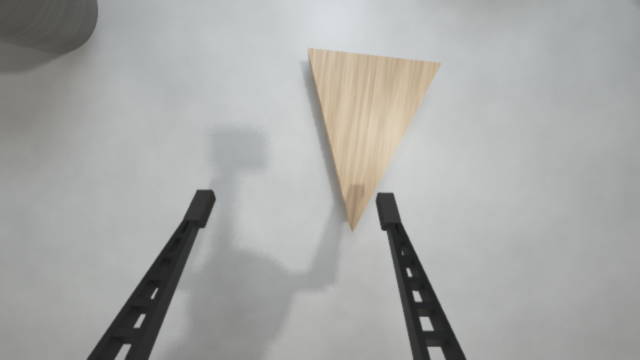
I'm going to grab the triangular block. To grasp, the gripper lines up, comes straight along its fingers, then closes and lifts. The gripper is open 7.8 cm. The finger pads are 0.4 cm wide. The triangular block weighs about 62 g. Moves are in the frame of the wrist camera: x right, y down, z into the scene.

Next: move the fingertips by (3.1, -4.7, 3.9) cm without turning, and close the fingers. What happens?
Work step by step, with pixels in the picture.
Open fingertips: (288, 115) and (412, 118)
Their height above the table: 1.4 cm
Way in: clear.
The fingers overlap it by 1.5 cm from their tips.
Width at the pads: 5.4 cm
Once gripped, the pads press on it about 20° from head-on.
Weight: about 62 g
Center of mass: (363, 119)
The pads can hold that.
Answer: It's held firmly, and lifts cleanly.

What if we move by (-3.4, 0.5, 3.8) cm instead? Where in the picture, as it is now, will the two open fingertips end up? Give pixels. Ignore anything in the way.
(184, 199) and (308, 201)

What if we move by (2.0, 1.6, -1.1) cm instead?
(249, 232) and (425, 234)

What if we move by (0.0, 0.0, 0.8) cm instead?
(221, 193) and (372, 195)

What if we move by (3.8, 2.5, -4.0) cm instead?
(281, 275) and (511, 277)

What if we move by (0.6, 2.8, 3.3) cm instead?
(246, 237) and (375, 238)

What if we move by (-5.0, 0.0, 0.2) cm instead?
(114, 194) and (273, 196)

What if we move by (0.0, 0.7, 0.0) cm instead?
(215, 209) and (376, 212)
